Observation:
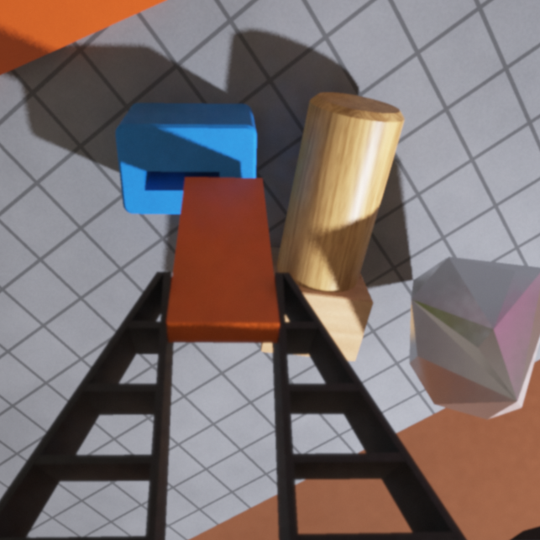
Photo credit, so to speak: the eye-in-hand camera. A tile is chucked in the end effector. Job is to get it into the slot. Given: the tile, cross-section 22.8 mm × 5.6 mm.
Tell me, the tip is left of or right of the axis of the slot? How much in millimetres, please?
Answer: right, 12.7 mm
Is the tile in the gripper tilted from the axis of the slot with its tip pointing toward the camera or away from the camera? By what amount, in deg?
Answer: toward, 7°
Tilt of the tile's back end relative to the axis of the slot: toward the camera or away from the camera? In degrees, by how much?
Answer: away, 7°
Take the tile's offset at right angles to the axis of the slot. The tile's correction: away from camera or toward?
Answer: Away from the camera.
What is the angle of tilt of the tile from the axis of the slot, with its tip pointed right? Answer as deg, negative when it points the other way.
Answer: -1
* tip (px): (223, 186)
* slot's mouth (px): (181, 181)
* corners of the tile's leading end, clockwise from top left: (185, 176), (262, 177), (261, 195), (185, 194)
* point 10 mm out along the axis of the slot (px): (179, 192)
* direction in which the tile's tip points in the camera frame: [-0.03, -0.63, 0.77]
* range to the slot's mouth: 17.6 cm
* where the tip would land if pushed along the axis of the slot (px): (223, 180)
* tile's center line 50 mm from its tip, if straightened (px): (223, 260)
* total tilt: 7°
